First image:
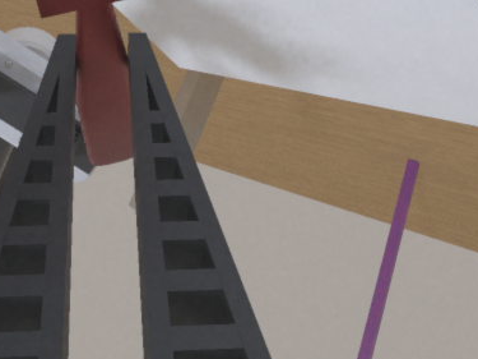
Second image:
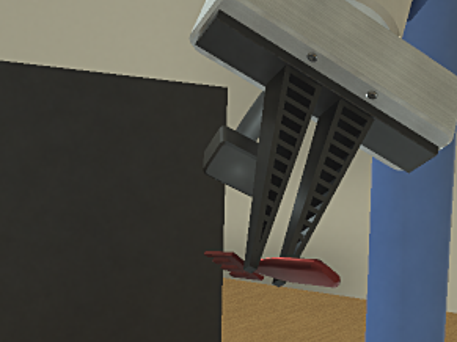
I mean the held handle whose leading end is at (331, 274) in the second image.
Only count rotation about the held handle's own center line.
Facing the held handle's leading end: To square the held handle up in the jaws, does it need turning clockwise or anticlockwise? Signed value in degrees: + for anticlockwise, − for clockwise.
12
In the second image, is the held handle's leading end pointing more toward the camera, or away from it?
toward
